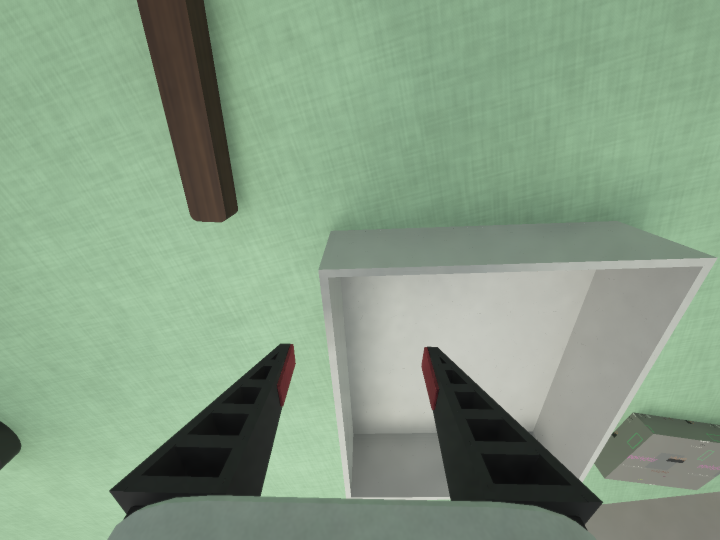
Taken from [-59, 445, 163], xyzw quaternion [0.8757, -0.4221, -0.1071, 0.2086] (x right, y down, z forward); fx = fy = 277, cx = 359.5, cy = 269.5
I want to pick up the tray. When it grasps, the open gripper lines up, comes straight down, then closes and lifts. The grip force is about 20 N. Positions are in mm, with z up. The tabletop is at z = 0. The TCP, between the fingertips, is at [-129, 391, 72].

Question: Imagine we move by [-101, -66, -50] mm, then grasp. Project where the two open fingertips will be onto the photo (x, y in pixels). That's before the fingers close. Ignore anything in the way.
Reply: [310, 421] and [380, 422]

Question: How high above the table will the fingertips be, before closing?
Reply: 22 mm

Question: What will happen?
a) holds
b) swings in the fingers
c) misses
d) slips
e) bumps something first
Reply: a

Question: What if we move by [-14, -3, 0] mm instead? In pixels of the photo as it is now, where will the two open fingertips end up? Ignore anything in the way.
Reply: [284, 374] and [406, 377]

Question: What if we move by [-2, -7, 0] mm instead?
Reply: [305, 363] and [430, 366]
